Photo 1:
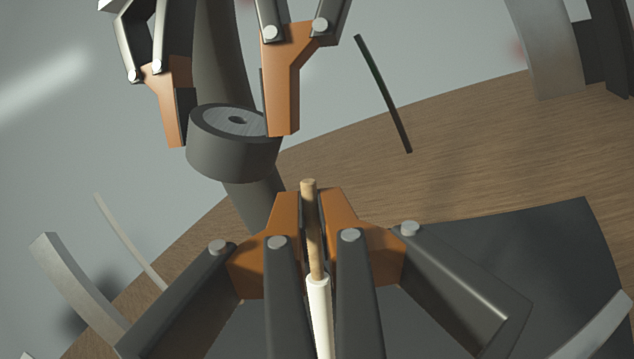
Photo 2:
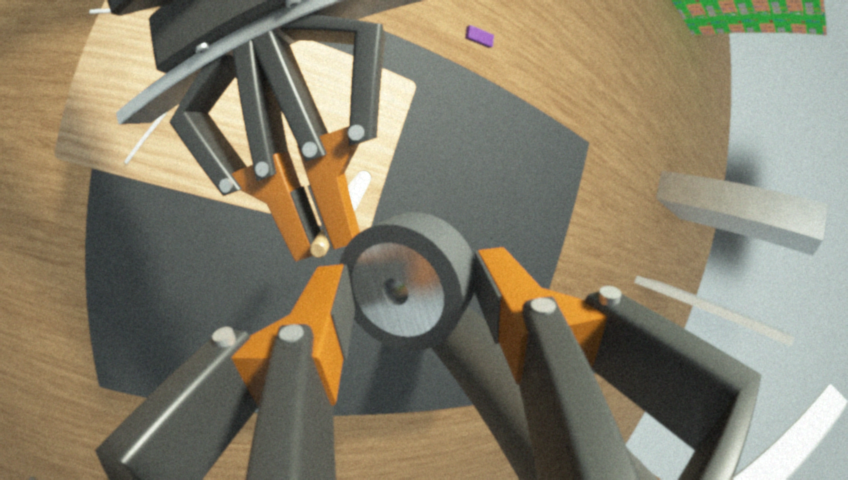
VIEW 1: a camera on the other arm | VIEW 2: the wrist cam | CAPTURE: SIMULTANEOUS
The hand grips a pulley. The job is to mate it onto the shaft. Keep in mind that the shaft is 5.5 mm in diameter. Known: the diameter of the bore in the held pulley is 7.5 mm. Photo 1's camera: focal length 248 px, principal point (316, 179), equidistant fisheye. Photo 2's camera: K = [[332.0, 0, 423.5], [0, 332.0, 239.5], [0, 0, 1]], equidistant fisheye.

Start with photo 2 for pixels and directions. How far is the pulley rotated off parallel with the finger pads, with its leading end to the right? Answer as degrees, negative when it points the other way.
25.9
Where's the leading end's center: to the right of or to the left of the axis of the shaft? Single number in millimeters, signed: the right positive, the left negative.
32
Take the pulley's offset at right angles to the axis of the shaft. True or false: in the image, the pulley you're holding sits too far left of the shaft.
False
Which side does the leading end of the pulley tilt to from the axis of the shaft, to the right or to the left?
Right
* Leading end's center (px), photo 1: (230, 157)
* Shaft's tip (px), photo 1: (308, 180)
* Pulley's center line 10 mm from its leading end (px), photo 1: (234, 134)
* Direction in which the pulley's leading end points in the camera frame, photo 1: [-0.34, 0.81, 0.48]
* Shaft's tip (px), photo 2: (317, 250)
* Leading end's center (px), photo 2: (419, 270)
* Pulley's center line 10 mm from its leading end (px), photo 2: (405, 283)
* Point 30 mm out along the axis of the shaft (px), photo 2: (289, 297)
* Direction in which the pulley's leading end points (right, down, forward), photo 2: [0.37, -0.26, 0.89]
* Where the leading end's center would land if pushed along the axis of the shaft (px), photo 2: (418, 260)
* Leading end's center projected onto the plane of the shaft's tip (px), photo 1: (233, 176)
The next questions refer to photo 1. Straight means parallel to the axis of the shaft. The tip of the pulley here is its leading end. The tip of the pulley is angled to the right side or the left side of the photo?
It is angled to the left side.
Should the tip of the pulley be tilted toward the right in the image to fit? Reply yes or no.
yes
